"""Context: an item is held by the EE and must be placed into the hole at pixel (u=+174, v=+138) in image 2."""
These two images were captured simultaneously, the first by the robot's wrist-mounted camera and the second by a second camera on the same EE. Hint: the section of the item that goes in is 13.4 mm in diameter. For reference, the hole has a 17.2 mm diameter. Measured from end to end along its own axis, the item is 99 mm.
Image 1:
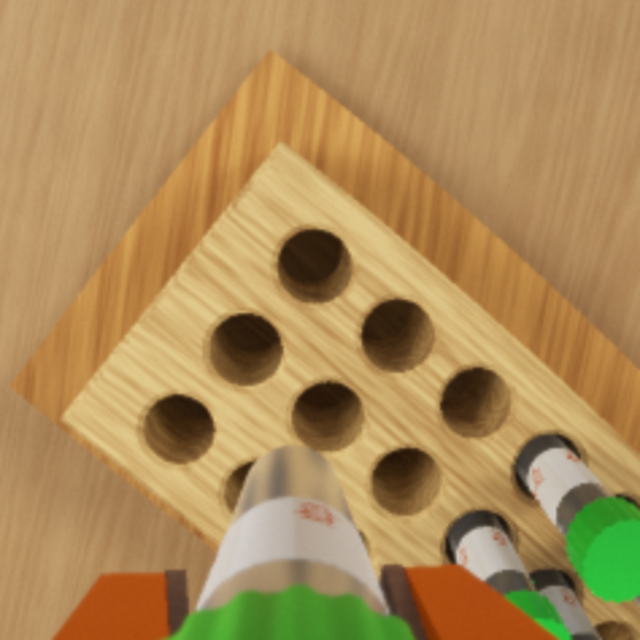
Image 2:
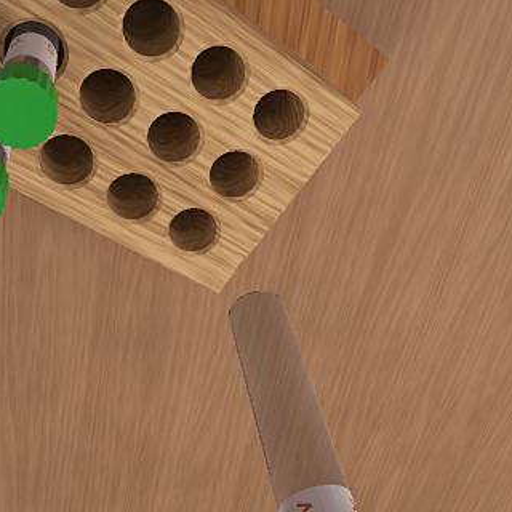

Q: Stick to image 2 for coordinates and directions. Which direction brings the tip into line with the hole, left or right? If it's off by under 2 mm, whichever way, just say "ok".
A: Left
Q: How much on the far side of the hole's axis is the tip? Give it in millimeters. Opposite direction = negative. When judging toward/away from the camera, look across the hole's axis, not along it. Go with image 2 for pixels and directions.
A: +13.1
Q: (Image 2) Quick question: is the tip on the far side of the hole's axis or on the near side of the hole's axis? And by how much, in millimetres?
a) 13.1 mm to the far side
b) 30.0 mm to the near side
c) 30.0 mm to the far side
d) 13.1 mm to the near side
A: a
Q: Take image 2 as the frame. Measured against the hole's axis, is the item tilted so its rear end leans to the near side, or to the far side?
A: Far side
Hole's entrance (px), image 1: (328, 418)
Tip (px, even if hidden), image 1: (292, 491)
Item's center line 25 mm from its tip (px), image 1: (292, 523)
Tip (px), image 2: (255, 309)
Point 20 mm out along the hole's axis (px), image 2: (181, 163)
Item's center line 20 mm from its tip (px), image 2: (276, 377)
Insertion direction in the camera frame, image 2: [-0.17, -0.50, 0.85]
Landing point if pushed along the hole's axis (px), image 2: (203, 168)
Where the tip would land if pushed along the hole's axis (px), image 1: (292, 370)
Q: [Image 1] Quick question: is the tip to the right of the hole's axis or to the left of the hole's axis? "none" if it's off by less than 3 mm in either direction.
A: Left
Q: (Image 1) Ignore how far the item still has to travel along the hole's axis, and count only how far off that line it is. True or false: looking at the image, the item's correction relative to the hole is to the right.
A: True
